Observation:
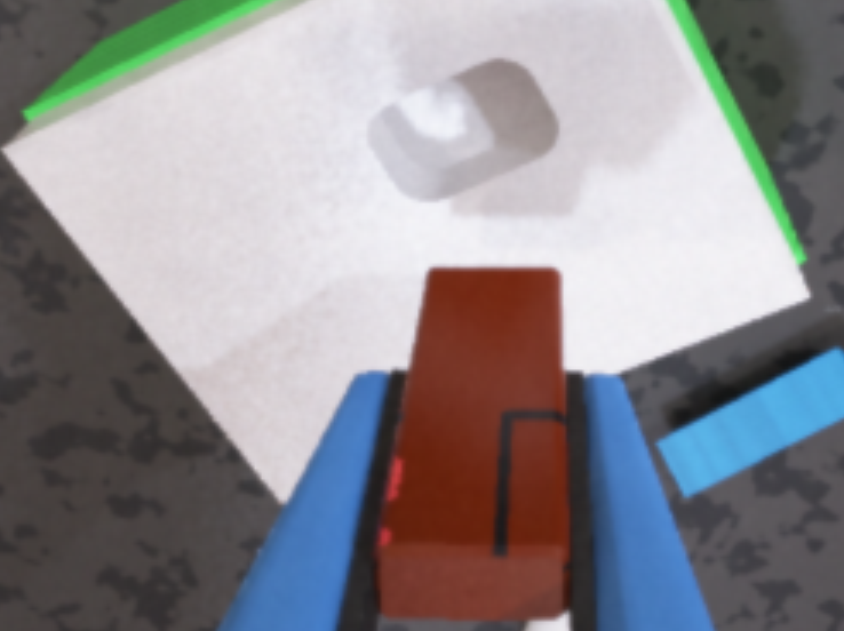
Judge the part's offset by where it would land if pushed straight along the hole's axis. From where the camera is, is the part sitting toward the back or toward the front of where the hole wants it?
back
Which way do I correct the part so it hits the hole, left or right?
left
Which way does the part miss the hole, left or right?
right
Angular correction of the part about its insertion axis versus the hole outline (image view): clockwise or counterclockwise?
counterclockwise
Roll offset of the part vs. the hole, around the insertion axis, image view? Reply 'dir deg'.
cw 27.2
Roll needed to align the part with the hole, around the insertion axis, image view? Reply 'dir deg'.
ccw 27.2
